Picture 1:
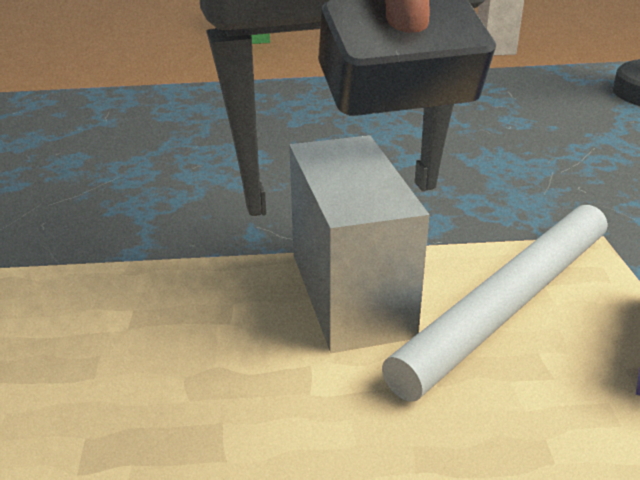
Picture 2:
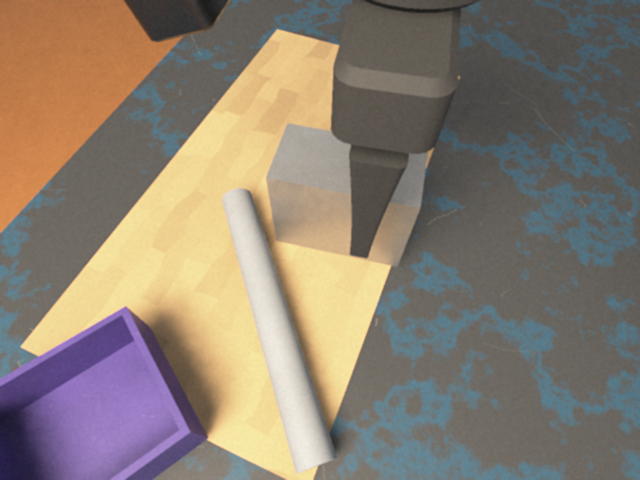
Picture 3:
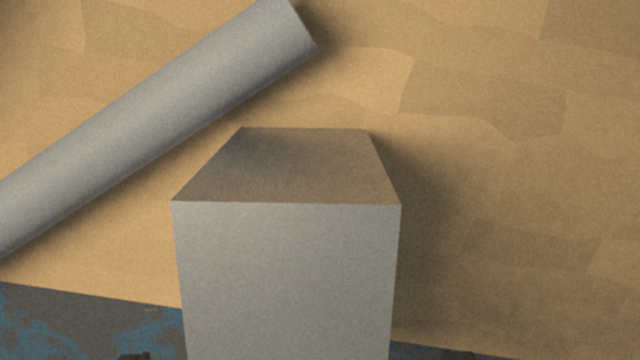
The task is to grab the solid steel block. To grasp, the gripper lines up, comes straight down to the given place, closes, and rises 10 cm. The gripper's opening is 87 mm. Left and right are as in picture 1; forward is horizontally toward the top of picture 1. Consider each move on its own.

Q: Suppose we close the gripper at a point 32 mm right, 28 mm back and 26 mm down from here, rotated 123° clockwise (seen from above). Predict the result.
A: It slips out of the fingers as they lift.

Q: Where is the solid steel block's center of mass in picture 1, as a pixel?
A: [351, 237]

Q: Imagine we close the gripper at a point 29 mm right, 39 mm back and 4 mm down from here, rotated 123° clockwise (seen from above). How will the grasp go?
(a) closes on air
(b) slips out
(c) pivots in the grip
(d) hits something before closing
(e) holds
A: b

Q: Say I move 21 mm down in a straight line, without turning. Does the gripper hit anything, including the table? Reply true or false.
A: false
